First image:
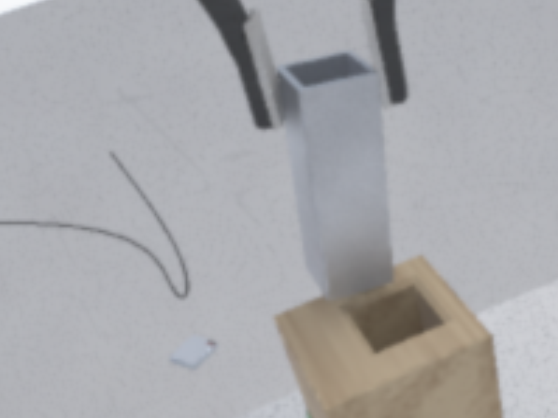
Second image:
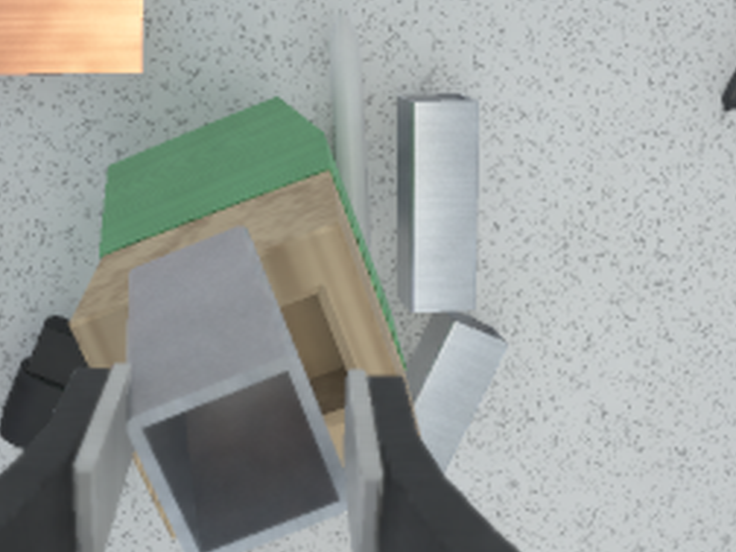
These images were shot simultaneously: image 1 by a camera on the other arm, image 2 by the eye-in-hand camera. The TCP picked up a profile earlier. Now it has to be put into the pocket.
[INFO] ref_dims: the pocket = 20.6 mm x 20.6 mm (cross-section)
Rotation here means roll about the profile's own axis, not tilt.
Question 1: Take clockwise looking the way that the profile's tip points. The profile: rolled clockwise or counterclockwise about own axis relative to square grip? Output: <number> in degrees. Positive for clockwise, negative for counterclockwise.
-22
